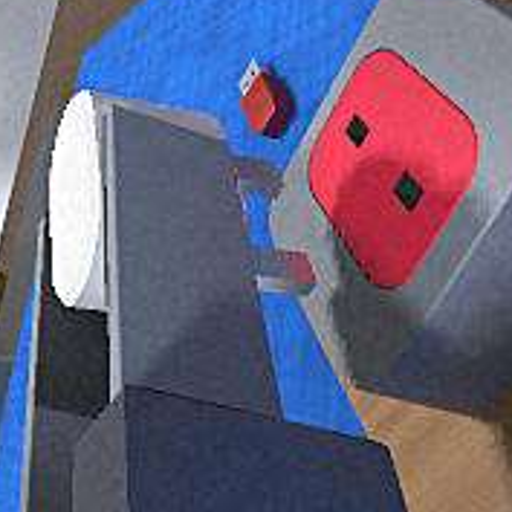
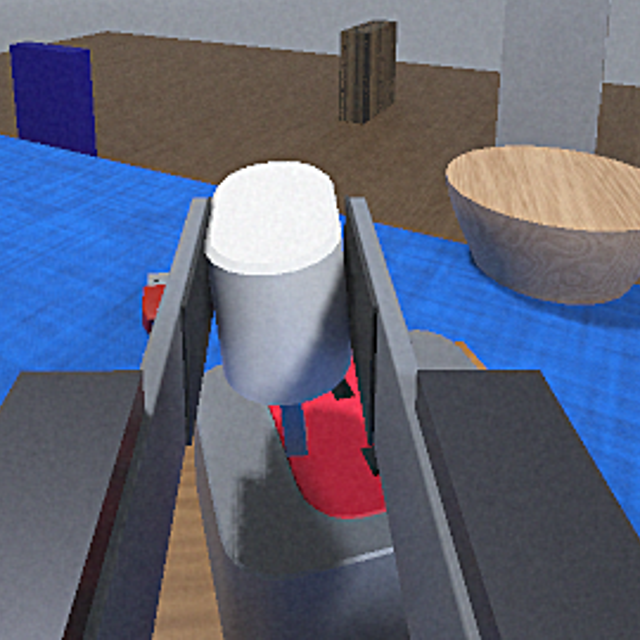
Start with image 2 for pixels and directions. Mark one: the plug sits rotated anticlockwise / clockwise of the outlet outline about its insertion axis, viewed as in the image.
clockwise

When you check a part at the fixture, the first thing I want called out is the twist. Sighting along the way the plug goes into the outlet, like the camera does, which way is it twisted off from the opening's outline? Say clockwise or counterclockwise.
clockwise

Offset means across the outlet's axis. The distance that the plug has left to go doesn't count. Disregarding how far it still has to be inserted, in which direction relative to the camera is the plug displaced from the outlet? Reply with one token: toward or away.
toward

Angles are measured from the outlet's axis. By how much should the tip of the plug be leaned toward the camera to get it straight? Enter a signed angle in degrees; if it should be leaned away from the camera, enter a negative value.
4°

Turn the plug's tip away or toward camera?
toward

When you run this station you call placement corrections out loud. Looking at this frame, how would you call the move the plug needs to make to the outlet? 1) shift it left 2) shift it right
2

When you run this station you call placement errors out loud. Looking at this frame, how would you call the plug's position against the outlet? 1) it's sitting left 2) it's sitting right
1

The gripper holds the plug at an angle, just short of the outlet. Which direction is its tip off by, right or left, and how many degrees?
Right, 6 degrees

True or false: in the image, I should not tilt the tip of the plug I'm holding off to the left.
False
